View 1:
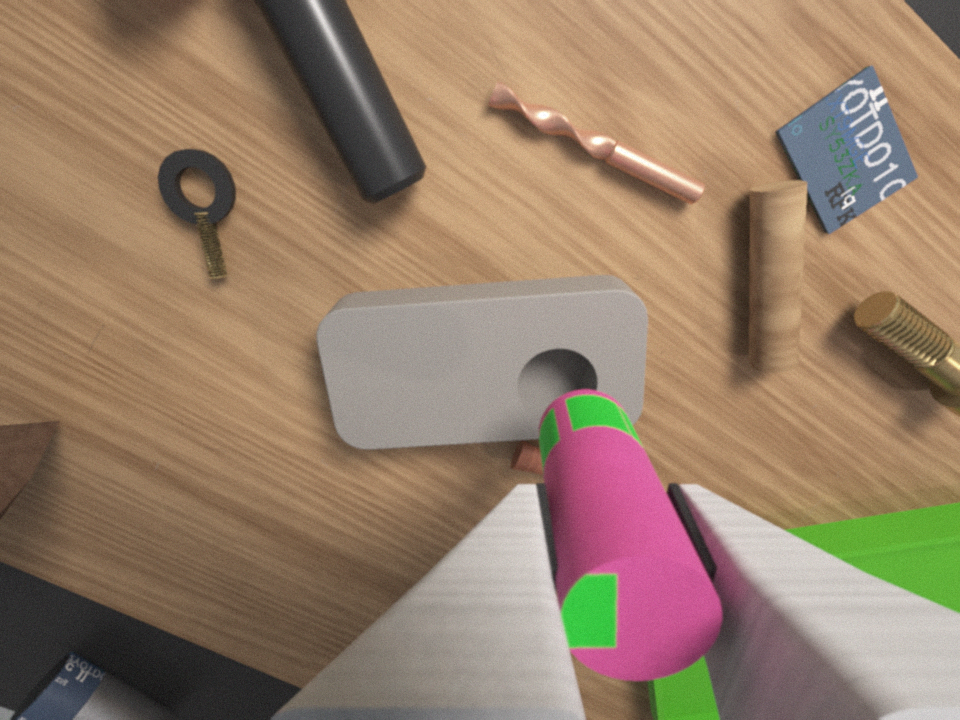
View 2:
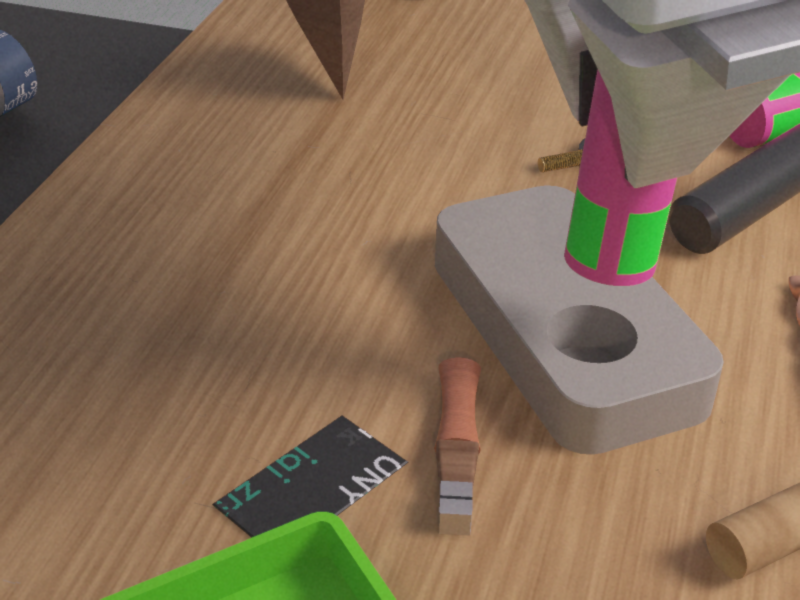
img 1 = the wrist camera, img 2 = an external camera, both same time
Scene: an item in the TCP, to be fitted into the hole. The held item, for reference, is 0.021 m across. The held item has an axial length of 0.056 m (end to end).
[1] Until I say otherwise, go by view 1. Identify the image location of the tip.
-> [583, 431]
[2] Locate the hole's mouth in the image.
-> [557, 385]
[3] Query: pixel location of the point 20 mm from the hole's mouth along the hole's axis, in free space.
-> [568, 422]
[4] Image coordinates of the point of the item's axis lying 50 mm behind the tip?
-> [630, 589]
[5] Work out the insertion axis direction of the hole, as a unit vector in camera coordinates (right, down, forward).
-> [0.00, -0.40, 0.92]
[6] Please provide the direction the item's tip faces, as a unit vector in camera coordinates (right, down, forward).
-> [0.05, -0.32, 0.95]
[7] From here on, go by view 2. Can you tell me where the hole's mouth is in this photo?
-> [592, 333]
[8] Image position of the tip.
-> [609, 260]
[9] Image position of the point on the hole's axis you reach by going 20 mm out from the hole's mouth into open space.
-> [601, 267]
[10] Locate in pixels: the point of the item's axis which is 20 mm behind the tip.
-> [625, 184]
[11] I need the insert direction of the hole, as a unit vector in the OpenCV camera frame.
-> [-0.02, 0.78, 0.62]
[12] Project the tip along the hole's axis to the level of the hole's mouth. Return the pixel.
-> [597, 340]
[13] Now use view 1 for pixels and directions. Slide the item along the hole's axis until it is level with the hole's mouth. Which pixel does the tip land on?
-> [567, 385]
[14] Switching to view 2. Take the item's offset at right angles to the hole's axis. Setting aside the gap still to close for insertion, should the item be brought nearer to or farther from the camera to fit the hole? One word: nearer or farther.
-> farther
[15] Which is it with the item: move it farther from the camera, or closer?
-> Move it farther from the camera, 2.5 mm.
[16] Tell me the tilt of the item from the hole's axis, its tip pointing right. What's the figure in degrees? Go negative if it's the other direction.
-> -3
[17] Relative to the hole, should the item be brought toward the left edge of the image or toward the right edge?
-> It should be brought toward the left edge.
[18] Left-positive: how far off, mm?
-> -1.5 mm
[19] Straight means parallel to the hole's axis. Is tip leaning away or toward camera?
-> toward
